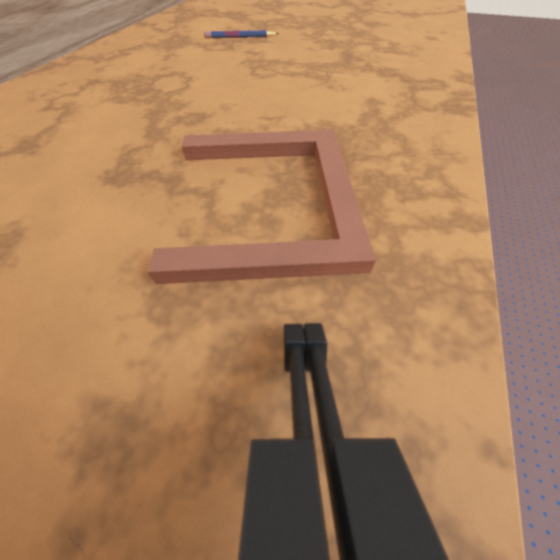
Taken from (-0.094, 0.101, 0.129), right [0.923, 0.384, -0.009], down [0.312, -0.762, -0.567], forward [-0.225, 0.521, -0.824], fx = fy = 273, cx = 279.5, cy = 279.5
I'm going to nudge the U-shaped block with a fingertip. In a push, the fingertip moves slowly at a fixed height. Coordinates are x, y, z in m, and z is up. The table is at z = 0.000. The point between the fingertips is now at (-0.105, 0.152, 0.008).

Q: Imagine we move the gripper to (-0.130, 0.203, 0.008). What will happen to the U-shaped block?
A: It slides along with almost no turn.

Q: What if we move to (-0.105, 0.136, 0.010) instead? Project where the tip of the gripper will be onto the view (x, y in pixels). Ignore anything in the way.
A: (290, 367)

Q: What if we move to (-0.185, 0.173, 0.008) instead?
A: (184, 255)
